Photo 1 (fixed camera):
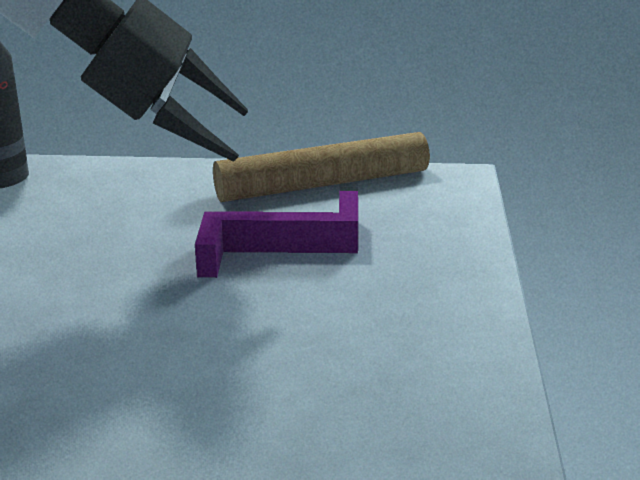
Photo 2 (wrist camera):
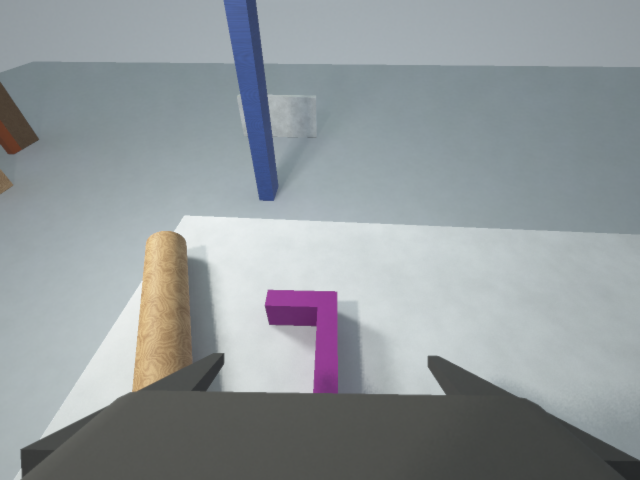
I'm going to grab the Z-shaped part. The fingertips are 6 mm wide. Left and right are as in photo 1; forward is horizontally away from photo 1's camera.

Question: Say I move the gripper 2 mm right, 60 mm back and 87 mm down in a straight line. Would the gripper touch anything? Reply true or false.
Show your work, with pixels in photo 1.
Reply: Path of the gripper's tip: (241, 134) to (243, 267)
Height above the table: 101 mm to 14 mm
After 85 mm, a finger hits the Z-shaped part at (246, 215).
Answer: true
